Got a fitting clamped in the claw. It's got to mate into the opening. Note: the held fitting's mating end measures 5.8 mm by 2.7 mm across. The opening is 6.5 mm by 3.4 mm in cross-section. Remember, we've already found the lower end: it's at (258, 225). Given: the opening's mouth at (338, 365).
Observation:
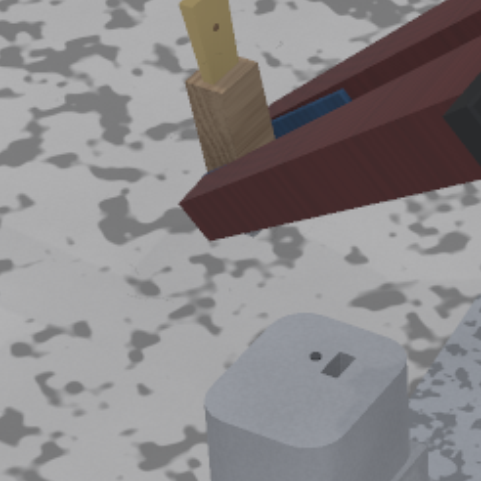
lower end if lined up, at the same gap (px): (332, 235)
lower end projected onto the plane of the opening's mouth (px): (266, 355)
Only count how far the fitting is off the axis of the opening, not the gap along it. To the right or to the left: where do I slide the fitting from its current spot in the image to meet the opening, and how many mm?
To the right, 12.1 mm
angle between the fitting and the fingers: 57°
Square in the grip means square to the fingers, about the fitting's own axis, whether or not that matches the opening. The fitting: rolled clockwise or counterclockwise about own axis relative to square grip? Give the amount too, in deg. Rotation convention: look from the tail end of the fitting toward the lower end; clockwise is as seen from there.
5° clockwise
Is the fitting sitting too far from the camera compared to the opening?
Yes
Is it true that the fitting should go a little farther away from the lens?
No
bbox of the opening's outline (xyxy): [320, 351, 356, 378]
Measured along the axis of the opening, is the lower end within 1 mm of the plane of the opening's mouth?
no
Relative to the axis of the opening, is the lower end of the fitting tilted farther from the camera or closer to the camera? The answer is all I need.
farther
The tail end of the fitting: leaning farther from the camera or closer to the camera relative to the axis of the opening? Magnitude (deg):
2° closer
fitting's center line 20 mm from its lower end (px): (235, 131)
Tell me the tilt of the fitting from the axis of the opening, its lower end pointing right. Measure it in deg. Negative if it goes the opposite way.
8
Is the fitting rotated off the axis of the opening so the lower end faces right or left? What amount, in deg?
8° right
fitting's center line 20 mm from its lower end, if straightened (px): (251, 126)
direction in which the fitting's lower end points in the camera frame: [0.14, 0.76, 0.64]
